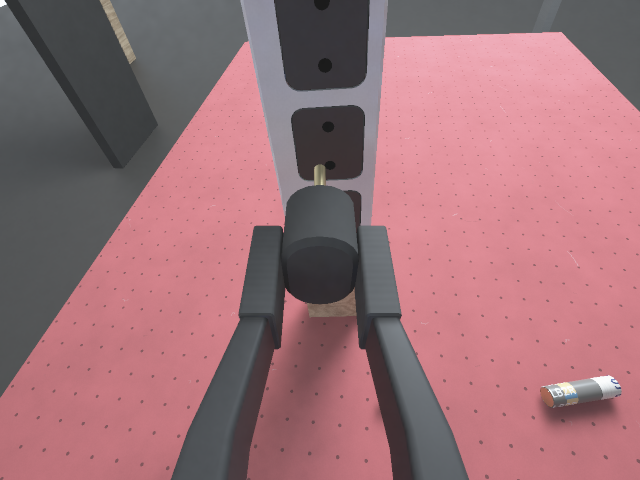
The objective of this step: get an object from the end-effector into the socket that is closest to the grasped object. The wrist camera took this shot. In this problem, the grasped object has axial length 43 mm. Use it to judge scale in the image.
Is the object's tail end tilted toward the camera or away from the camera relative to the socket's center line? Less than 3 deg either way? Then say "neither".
neither
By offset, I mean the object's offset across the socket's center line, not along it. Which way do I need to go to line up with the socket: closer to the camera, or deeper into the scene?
Closer to the camera.
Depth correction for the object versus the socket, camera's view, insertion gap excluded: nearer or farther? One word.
nearer
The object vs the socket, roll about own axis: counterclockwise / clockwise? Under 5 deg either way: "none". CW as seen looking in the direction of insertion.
none
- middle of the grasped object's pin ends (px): (319, 187)
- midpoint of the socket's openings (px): (329, 147)
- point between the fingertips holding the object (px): (319, 247)
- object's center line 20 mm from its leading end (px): (319, 224)
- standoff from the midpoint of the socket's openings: 18.3 mm
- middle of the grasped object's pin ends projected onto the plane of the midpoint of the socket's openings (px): (319, 159)
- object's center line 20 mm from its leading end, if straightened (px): (319, 224)
